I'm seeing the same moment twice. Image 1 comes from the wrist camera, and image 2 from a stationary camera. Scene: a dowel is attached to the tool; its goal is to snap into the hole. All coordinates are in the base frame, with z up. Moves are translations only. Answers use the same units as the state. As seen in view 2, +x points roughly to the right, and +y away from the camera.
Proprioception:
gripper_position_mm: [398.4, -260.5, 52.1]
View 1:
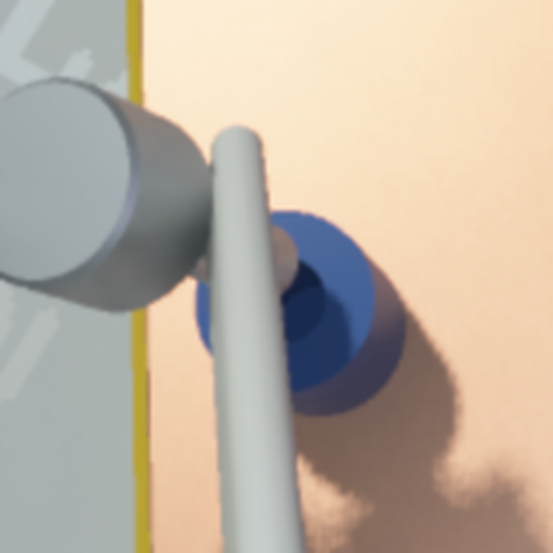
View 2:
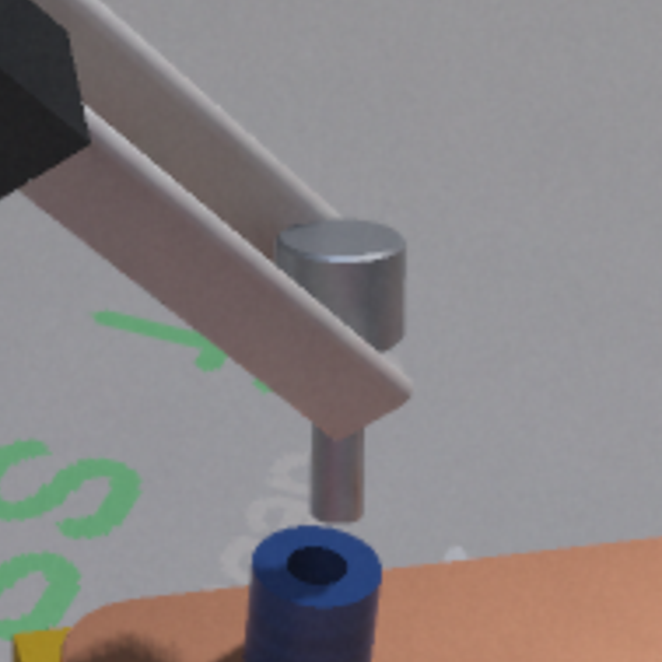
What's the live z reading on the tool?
52.1 mm
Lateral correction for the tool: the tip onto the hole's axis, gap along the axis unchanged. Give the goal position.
[396.8, -260.9, 52.1]
